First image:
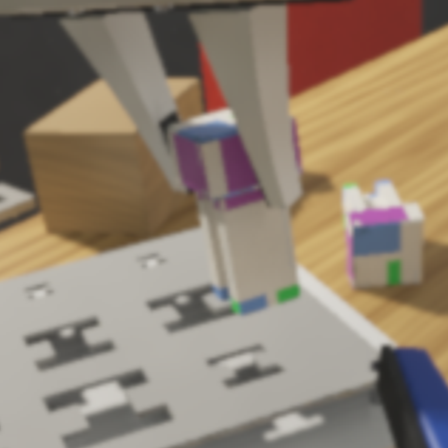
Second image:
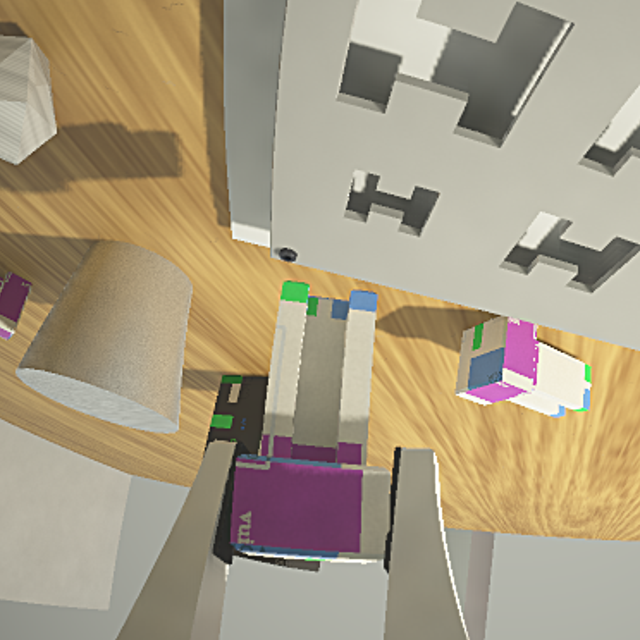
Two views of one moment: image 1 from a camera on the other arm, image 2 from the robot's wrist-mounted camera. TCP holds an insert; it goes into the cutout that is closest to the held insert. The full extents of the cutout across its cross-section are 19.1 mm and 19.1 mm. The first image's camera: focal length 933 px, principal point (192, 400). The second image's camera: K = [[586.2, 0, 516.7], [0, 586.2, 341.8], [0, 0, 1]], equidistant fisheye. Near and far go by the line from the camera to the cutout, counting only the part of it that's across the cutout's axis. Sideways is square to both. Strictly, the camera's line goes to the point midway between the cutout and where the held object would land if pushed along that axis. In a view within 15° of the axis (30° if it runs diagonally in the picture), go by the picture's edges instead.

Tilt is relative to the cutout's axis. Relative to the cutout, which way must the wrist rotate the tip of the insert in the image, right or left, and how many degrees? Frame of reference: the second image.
Right, 6.4 degrees

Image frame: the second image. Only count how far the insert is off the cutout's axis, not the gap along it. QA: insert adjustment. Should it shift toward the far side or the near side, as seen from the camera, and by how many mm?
Near side, 3 mm

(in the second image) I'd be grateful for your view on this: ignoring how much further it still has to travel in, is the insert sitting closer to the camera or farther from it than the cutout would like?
farther

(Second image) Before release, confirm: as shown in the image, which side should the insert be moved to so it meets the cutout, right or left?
Right

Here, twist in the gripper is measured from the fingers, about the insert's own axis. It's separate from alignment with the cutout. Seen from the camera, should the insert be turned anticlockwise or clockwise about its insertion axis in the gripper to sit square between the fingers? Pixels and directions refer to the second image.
Anticlockwise

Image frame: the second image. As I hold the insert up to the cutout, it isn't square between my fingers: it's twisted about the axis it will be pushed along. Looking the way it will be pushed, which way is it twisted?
Clockwise
